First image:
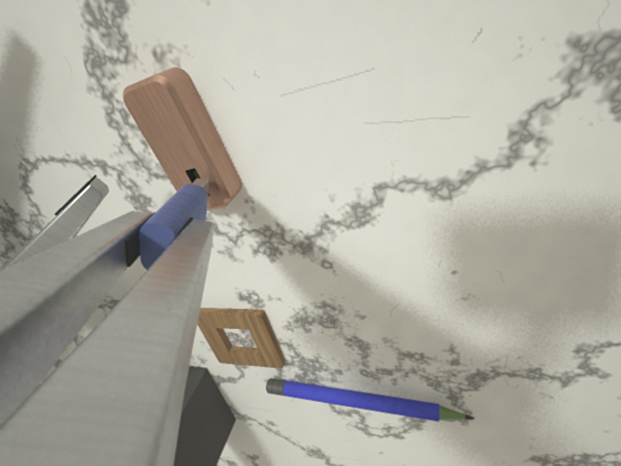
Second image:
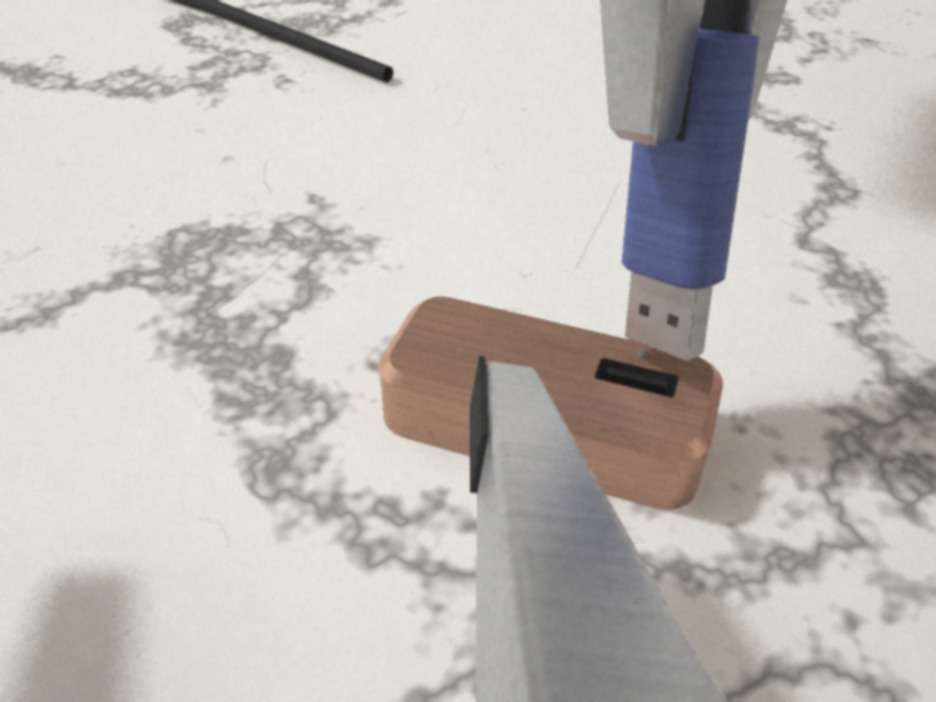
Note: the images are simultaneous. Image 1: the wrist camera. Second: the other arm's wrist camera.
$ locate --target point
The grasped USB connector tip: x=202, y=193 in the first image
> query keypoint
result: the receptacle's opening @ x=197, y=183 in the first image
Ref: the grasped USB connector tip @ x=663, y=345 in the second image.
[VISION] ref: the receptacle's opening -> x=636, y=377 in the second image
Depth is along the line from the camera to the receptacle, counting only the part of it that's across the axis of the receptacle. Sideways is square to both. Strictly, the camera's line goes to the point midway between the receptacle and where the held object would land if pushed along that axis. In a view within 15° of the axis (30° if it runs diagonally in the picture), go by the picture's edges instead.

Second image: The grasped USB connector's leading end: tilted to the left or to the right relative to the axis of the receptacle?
Right

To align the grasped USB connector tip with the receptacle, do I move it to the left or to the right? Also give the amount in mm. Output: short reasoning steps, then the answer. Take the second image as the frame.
Leading end at x=663, y=345, receptacle at x=636, y=377
Gap along the axis ≈ 4.6 mm
Pushed straight in, it lands at x=658, y=367
Its miss has a component of 19.6 px to the right
Scale that way ≈ 6.46 px/mm
Offset = 19.6 / 6.46 = 3.0 mm
Answer: Left, 3.0 mm

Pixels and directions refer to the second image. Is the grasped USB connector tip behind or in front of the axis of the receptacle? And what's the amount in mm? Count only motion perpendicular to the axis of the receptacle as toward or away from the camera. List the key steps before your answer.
The second image: leading end at x=663, y=345, receptacle at x=636, y=377
The first image: leading end at x=202, y=193, receptacle at x=197, y=183
Let g be the gap along the axis, d the offset away from the second image's camera, and s the offset to the right in the second image
s ≈ 3.0 mm
In the second image it looks 5.6 mm out along the axis: 0.72 g + 0.69 d - 0.01 s = 5.6
In the first image it looks 1.6 mm out along the axis: 0.68 g - 0.7 d + 0.24 s = 1.6
Solving: g = 4.7 mm, d = 3.3 mm
Answer: Behind, 3.3 mm

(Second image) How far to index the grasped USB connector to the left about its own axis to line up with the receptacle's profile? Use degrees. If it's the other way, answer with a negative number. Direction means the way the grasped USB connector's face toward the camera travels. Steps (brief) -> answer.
Across its leading end, its midline runs from x=632, y=333 to x=695, y=358
Matched to the receptacle, that would run from x=624, y=339 to x=702, y=351
So it's rolled about 28° to the left
Answer: -28

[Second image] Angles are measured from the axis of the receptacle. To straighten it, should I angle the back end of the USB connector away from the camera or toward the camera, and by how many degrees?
Toward the camera, 18 degrees

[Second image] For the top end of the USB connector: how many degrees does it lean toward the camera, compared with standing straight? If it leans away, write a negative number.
-18°
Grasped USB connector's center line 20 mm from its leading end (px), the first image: x=186, y=213
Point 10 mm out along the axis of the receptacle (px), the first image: x=184, y=196
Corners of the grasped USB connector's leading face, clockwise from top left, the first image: x=196, y=178, x=208, y=179, x=207, y=209, x=196, y=207
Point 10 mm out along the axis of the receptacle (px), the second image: x=645, y=329
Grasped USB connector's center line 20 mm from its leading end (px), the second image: x=678, y=220
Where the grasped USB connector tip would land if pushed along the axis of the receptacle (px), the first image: x=208, y=188

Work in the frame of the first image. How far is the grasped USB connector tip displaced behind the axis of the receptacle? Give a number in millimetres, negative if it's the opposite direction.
-2.1

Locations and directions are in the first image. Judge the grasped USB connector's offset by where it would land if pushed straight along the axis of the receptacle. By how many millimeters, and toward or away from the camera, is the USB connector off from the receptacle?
2.1 mm toward the camera.
